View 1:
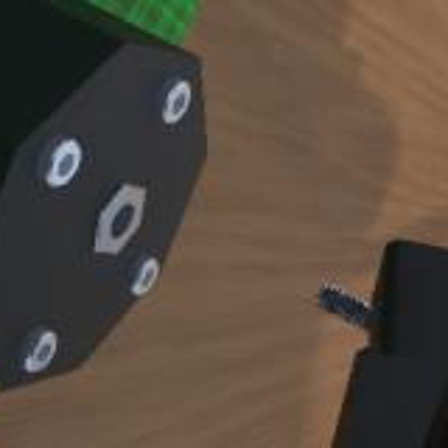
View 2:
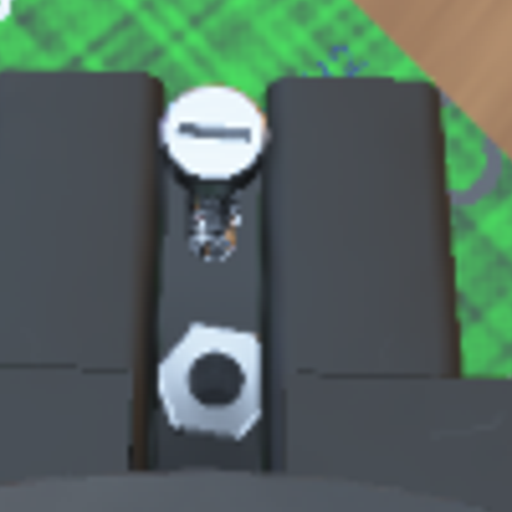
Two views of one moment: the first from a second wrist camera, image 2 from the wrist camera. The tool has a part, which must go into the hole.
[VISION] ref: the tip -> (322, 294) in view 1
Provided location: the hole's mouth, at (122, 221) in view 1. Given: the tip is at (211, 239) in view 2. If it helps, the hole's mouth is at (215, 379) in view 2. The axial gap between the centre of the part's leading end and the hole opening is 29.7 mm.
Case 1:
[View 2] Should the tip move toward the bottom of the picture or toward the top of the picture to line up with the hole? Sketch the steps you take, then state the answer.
Tip at (211, 239), hole at (215, 379)
Gap along the axis ≈ 29.7 mm
Pushed straight in, it lands at (209, 330)
Its miss has a component of 49.5 px toward the top of the picture
Scale that way ≈ 10.25 px/mm
Offset = 49.5 / 10.25 = 4.8 mm
Final answer: down

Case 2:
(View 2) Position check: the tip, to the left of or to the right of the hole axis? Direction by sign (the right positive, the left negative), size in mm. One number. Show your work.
Tip at (211, 239), hole at (215, 379)
Gap along the axis ≈ 29.7 mm
Pushed straight in, it lands at (209, 330)
Its miss has a component of 6.7 px to the left
Scale that way ≈ 10.54 px/mm
Offset = 6.7 / 10.54 = 0.6 mm
Final answer: -0.6

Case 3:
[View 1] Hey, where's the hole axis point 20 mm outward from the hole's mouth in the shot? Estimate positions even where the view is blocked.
(243, 285)

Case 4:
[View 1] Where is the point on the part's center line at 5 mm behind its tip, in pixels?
(353, 310)

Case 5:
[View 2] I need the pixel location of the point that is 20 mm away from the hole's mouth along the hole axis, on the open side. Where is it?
(217, 326)

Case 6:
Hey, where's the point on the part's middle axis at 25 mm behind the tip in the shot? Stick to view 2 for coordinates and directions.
(214, 136)

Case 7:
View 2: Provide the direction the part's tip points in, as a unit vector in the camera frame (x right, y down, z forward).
[-0.03, 0.31, 0.95]

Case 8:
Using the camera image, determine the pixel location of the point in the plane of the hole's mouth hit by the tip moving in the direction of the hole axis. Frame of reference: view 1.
(143, 200)
